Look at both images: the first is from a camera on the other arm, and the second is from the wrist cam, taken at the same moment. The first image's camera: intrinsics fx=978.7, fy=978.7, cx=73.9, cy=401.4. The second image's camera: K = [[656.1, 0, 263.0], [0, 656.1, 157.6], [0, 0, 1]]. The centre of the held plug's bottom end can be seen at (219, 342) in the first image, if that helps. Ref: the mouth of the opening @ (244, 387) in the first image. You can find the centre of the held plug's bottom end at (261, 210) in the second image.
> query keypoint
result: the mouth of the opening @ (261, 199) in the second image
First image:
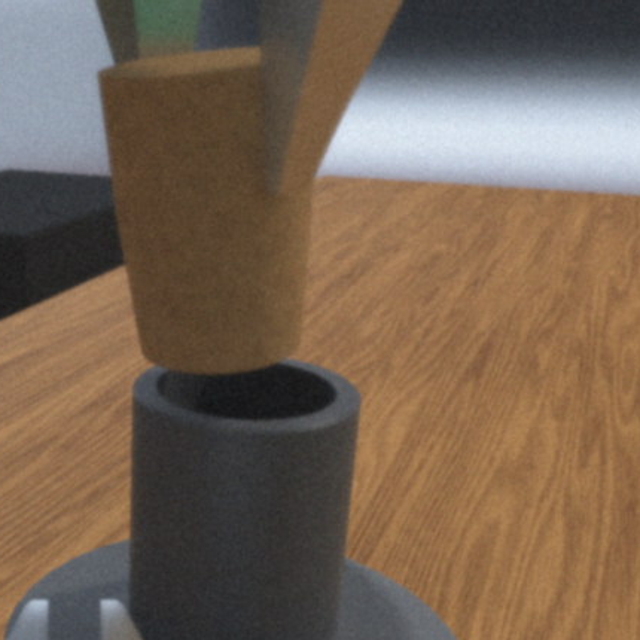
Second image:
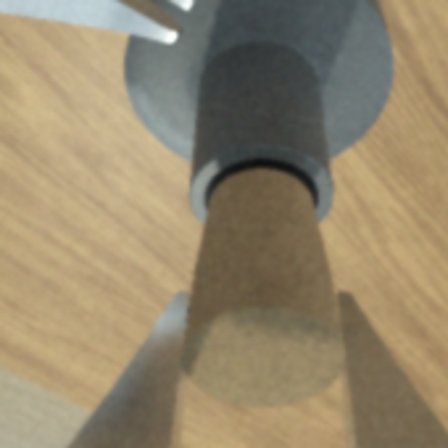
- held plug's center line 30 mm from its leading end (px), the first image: (207, 106)
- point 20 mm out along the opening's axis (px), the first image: (253, 240)
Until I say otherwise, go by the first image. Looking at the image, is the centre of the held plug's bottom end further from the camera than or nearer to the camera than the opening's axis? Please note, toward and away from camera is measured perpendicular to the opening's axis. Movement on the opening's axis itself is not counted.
nearer
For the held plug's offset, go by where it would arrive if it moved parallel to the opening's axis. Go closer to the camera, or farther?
Farther.
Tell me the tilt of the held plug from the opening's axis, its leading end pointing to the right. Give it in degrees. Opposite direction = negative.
5
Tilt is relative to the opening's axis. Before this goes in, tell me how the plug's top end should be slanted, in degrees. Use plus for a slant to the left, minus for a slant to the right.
-5°
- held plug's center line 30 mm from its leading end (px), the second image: (263, 334)
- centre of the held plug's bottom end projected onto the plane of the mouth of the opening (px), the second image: (260, 184)
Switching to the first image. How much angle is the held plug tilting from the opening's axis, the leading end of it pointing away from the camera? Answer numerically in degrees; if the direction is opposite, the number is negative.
4
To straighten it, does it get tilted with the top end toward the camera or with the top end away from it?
Top away
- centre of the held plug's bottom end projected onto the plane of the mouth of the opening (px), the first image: (217, 393)
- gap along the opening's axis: 7.0 mm
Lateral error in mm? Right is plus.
-3.6 mm
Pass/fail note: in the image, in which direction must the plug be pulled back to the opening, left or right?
Right
